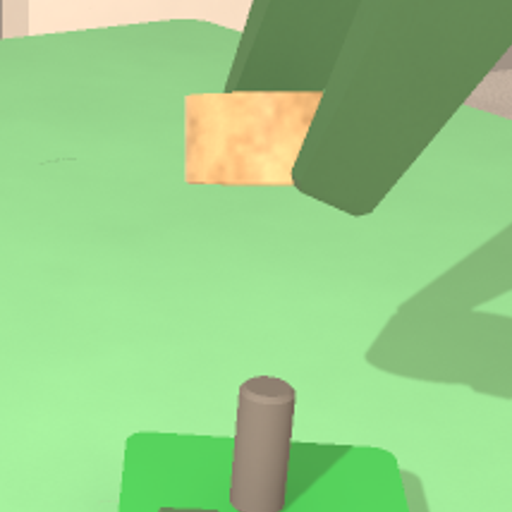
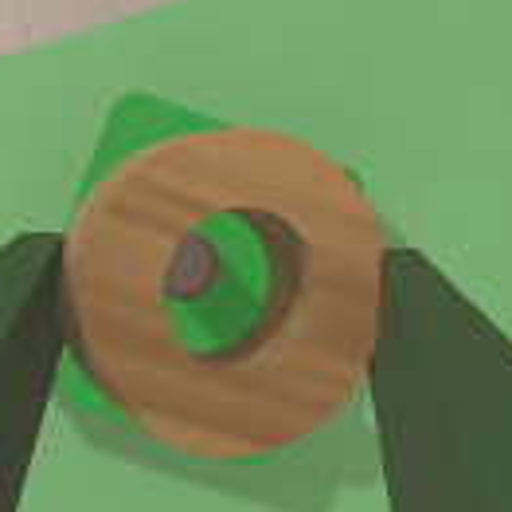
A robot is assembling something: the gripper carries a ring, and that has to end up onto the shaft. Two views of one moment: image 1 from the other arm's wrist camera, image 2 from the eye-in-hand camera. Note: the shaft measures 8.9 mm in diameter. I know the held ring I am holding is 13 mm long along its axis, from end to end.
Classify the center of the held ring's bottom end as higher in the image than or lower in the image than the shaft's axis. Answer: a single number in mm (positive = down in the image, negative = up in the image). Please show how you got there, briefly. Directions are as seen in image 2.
Leading end at [201, 278], shaft at [183, 266]
Gap along the axis ≈ 32.6 mm
Pushed straight on, it lands at [206, 269]
Its miss has a component of 3.0 px down in the image
Scale that way ≈ 7.67 px/mm
Offset = 3.0 / 7.67 = 0.4 mm
Answer: 0.4
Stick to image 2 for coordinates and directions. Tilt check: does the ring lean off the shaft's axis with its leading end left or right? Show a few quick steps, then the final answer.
Leading end at [201, 278]
10 mm back along its center line: [232, 286]
If it were straight, that would be at [198, 282]
The difference has a component of 33.5 px right
At about 10.93 px/mm, that's 33.5 / 10.93 = 3.1 mm
Its rear end leans asin(3.1 / 10) = 18° that way, so its leading end points left
Answer: left
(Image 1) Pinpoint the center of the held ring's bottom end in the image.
[282, 183]
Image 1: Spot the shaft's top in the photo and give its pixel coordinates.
[268, 386]
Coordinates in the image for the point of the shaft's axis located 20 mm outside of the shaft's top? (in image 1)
[279, 268]
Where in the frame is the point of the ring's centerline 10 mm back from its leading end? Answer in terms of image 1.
[282, 116]
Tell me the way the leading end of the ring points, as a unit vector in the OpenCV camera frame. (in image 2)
[-0.42, 0.10, 0.90]
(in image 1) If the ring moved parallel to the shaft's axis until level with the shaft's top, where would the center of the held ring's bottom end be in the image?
[263, 377]
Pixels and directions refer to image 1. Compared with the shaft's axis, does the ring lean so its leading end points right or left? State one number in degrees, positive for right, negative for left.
5
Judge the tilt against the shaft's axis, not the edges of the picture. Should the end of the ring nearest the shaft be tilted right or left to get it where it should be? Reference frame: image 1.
left
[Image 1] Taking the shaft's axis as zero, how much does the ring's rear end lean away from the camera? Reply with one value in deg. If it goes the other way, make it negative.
17
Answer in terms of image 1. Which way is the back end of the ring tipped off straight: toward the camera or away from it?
The back end is tipped away from the camera.
